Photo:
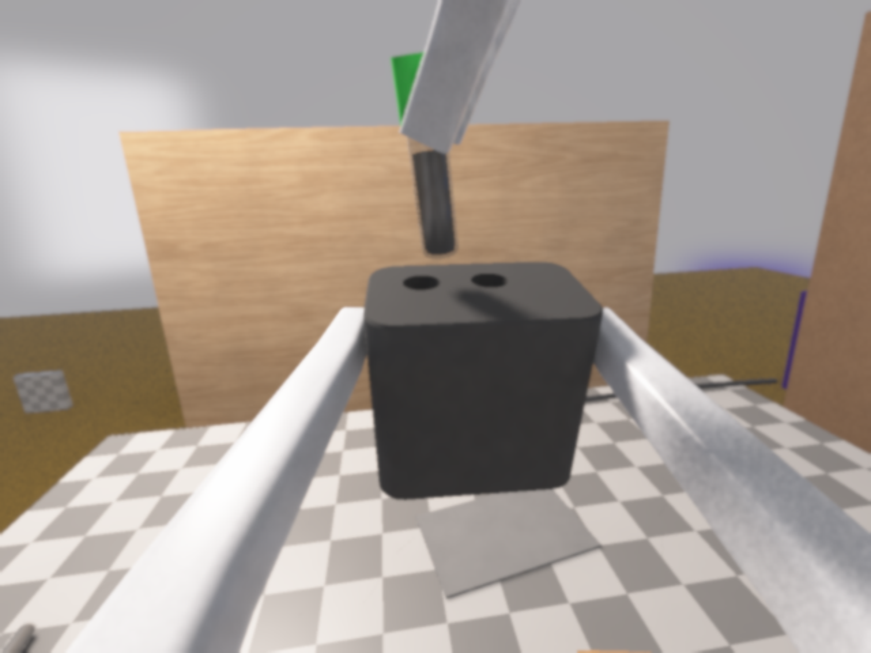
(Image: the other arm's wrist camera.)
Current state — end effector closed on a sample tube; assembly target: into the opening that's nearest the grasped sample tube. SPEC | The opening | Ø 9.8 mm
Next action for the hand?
Swing the sample tube's tail end 7° to the right, pivoting on its tip. Shift the sample tube 5.0 mm to the left and 1.2 mm nearer to the camera. Then push it straight in.
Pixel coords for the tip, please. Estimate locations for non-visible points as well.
(440, 252)
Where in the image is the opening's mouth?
(421, 282)
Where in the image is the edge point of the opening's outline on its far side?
(421, 275)
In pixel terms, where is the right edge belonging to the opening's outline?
(440, 282)
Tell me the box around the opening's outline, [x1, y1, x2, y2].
[402, 275, 440, 290]
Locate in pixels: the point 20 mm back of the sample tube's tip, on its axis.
(431, 171)
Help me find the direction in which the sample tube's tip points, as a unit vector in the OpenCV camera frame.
[0.11, 0.87, 0.48]
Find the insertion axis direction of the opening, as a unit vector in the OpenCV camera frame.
[0.00, 0.89, 0.46]
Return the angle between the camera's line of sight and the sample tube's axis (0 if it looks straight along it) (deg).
69
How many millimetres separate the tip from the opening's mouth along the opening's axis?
7.7 mm
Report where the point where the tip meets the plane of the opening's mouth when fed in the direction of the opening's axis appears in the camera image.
(440, 280)
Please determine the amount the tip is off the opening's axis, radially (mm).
5.2
